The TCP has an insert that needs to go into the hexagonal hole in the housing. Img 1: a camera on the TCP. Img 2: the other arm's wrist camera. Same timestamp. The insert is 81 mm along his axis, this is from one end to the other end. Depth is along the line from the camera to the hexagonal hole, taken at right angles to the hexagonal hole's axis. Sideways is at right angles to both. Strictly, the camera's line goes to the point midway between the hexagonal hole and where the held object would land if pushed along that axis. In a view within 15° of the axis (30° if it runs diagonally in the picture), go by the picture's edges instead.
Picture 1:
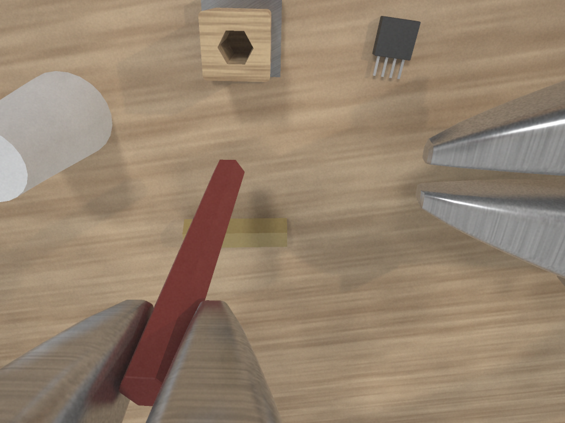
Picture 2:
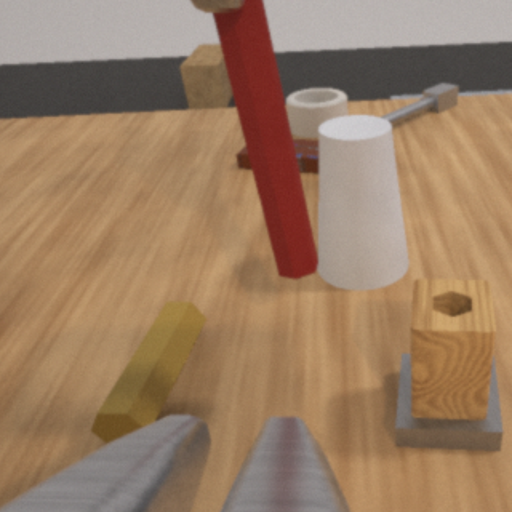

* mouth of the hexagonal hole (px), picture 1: x=235, y=47
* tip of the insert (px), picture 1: x=229, y=171
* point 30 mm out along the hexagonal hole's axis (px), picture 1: x=225, y=62
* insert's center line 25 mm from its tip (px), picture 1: x=213, y=212
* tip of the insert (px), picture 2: x=299, y=269
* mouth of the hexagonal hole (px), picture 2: x=452, y=303
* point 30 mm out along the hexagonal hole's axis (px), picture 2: x=457, y=196
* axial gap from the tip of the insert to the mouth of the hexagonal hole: 7.5 mm
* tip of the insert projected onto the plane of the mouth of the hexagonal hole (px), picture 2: x=302, y=293
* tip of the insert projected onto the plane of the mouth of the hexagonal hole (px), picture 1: x=231, y=163
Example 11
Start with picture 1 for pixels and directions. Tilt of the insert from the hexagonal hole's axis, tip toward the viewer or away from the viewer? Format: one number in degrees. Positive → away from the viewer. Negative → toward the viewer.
-8
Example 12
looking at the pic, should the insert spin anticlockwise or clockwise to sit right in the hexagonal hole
clockwise
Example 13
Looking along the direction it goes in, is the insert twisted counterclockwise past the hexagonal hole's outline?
Yes.
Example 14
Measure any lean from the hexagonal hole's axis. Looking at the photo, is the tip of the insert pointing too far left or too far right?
It's pointing too far right.
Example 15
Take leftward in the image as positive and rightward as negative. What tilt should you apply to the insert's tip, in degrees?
3°
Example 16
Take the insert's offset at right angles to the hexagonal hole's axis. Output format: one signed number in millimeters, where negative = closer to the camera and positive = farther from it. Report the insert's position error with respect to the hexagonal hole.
37.8
